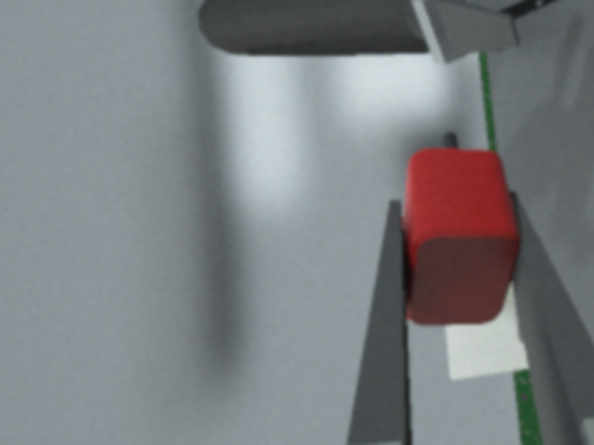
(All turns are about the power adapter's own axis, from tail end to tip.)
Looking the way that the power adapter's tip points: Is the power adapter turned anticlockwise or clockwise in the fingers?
clockwise
